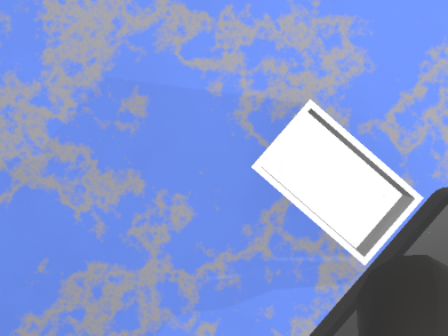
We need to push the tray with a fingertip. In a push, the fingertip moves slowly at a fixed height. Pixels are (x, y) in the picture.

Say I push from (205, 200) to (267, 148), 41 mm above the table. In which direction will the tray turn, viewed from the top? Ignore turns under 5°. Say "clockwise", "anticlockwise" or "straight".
clockwise
